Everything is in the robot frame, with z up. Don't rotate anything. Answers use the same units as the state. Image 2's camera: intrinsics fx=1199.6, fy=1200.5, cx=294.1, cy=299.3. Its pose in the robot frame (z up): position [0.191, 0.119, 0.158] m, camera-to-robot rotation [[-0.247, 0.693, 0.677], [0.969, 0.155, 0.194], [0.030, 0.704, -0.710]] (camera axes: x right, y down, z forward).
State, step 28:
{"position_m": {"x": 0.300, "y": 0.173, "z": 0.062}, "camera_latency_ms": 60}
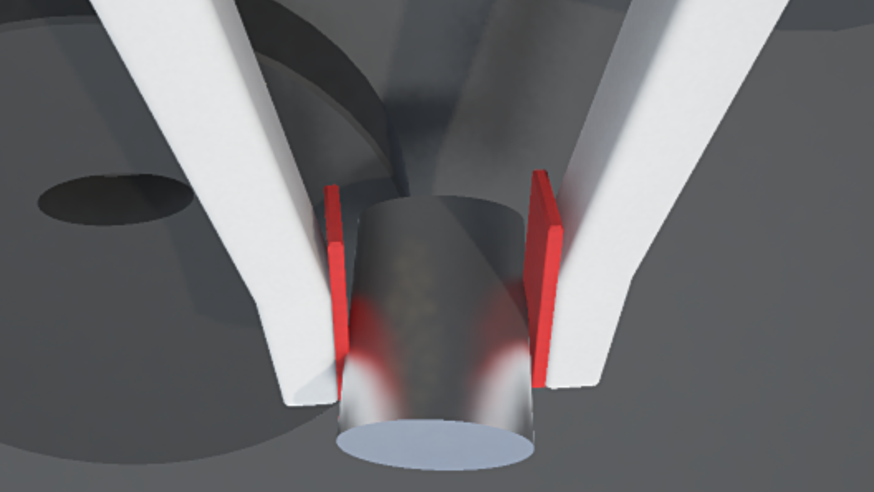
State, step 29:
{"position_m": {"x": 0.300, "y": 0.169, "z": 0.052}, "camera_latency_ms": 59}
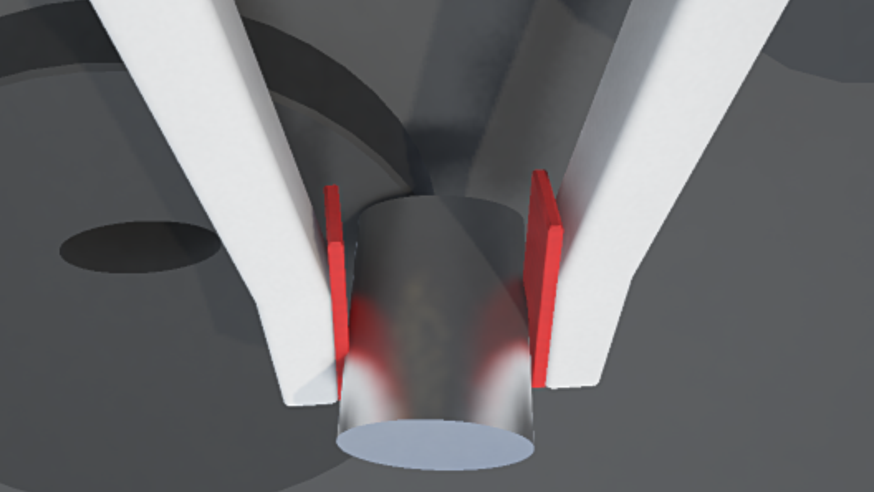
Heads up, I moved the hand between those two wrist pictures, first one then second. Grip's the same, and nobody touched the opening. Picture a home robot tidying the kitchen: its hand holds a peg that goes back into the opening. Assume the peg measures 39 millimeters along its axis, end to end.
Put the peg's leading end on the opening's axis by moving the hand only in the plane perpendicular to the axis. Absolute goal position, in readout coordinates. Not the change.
{"x": 0.316, "y": 0.130, "z": 0.052}

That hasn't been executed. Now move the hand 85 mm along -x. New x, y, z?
{"x": 0.215, "y": 0.169, "z": 0.052}

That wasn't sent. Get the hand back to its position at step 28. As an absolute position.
{"x": 0.300, "y": 0.173, "z": 0.062}
